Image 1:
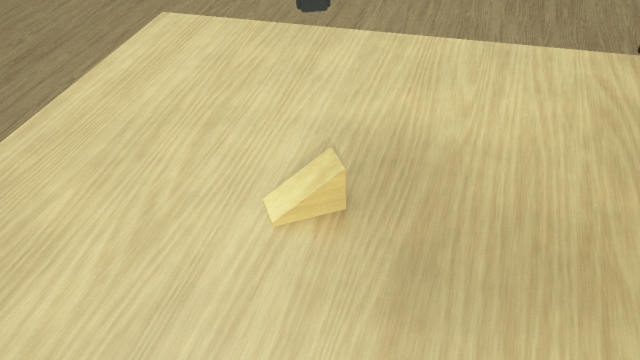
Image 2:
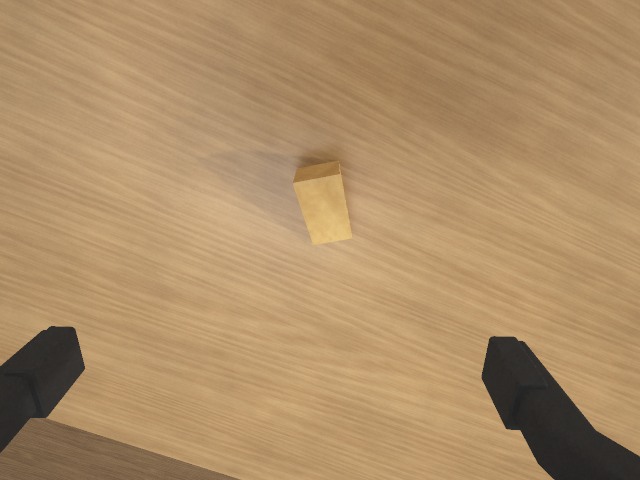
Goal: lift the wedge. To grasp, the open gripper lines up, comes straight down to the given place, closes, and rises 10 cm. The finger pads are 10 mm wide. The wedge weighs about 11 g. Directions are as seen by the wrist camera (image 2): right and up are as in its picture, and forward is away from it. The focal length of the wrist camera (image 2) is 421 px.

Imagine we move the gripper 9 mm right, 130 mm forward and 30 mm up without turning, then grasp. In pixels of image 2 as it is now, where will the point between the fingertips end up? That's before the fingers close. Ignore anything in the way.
[318, 237]

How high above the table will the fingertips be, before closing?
10 mm

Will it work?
No.
